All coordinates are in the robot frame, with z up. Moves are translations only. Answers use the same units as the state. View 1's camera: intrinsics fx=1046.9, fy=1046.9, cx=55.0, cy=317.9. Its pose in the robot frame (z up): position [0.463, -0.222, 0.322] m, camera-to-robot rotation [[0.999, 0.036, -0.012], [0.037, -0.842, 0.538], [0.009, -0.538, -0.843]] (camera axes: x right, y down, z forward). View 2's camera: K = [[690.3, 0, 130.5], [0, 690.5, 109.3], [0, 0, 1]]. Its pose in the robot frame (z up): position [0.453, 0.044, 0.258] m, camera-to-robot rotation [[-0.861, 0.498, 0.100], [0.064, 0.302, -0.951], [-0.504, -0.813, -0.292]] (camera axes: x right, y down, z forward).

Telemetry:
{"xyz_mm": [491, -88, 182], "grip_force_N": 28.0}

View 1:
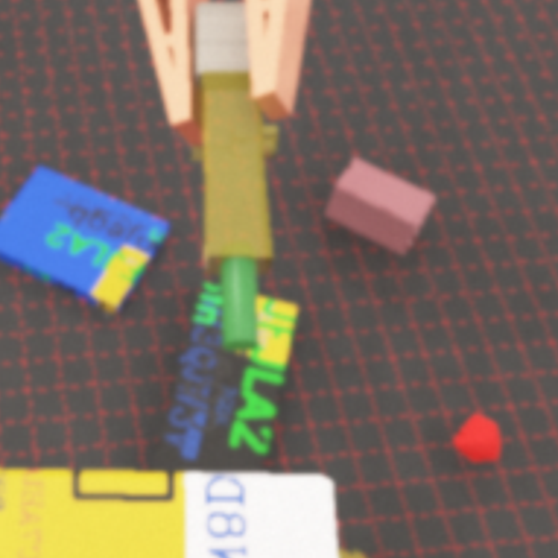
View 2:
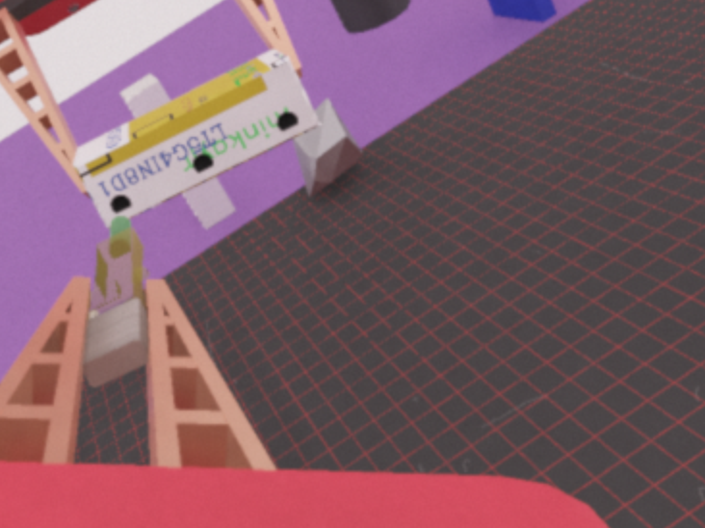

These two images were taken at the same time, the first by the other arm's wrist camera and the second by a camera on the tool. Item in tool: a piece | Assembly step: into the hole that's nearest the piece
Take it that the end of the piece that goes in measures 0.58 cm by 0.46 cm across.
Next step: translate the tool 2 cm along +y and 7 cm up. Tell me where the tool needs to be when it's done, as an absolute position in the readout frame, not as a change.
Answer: [491, -68, 252]
